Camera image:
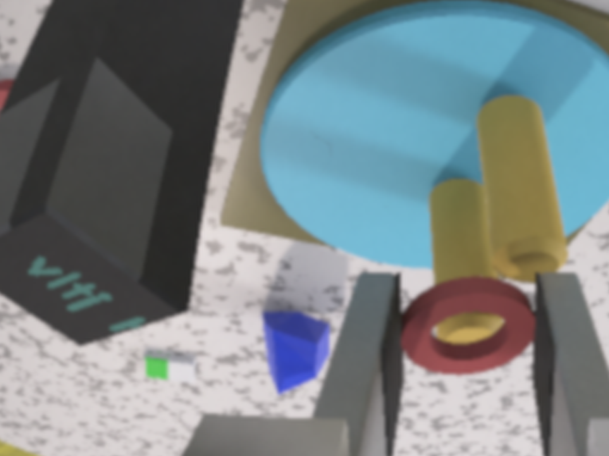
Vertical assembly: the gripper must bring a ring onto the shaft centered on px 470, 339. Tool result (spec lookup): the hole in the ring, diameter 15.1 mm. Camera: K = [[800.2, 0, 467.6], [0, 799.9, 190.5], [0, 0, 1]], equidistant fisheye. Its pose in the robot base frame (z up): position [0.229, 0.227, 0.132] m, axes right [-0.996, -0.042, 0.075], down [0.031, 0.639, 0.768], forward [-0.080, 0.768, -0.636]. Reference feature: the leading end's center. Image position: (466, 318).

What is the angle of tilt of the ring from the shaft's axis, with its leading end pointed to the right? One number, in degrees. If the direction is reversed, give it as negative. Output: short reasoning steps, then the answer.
Leading end at (466, 318)
10 mm back along its center line: (473, 361)
If it were straight, that would be at (470, 365)
The difference has a component of 3.4 px to the right
At about 5.5 px/mm, that's 3.4 / 5.5 = 0.6 mm
Its tail end leans asin(0.6 / 10) = 3° that way, so its leading end points to the left
=> -3
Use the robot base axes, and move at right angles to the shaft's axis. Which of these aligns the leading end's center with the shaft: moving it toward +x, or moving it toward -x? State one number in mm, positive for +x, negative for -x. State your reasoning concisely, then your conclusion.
Move to the right ≈ 0.5 mm, along [-1.00, -0.09, 0.00]
Move further from the camera ≈ 18.8 mm, along [-0.09, 1.00, 0.00]
x: 0.5 × -1.0 + 18.8 × -0.09 = -2.2 mm
=> -2.2
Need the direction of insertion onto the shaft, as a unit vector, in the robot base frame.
[0.00, 0.00, -1.00]
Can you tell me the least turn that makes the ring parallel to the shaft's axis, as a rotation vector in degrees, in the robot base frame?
[-7, 3, 0]
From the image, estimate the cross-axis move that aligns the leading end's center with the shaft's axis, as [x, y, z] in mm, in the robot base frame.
[-2.1, 18.6, 0.0]
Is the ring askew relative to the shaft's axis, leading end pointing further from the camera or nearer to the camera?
Further
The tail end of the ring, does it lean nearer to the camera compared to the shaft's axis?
Yes
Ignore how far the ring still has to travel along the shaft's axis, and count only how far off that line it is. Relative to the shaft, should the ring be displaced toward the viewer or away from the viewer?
Away from the viewer
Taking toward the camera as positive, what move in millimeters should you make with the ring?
-18.8 mm
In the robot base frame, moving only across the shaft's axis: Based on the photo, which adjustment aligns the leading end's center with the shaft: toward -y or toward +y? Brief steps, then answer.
Move to the right ≈ 0.5 mm, along [-1.00, -0.09, 0.00]
Move further from the camera ≈ 18.8 mm, along [-0.09, 1.00, 0.00]
y: 0.5 × -0.09 + 18.8 × 1.0 = 18.8 mm
=> +y
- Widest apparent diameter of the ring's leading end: 133 px
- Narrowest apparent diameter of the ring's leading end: 81 px
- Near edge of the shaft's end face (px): (469, 327)
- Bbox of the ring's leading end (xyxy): [400, 275, 532, 357]
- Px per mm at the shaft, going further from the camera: 2.3
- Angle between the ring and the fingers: 28 degrees
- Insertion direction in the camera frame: [-0.07, -0.77, 0.64]
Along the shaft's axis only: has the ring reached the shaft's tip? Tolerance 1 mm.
No
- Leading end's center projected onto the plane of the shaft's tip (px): (464, 293)
